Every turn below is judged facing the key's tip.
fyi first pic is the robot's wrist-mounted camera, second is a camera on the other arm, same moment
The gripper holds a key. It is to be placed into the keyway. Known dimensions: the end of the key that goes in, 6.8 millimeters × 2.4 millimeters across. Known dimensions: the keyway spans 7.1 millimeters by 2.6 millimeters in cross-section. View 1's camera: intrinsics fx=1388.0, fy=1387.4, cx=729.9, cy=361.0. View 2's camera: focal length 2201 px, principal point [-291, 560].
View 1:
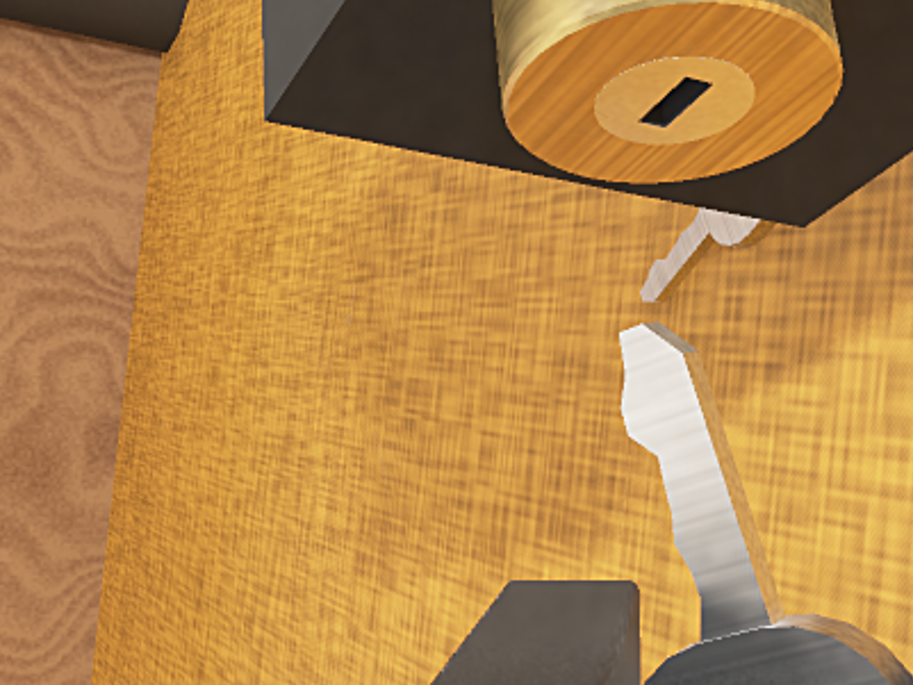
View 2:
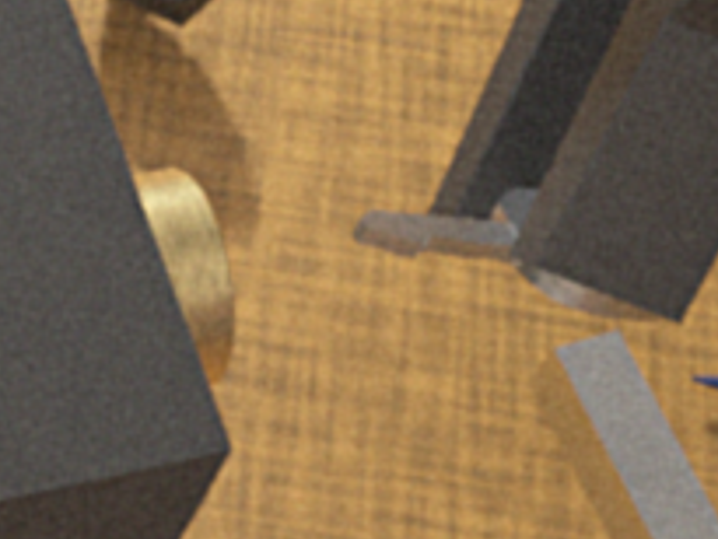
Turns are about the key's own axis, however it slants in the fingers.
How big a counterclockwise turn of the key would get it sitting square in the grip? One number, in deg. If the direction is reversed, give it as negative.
25

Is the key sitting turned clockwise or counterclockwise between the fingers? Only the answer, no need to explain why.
Clockwise
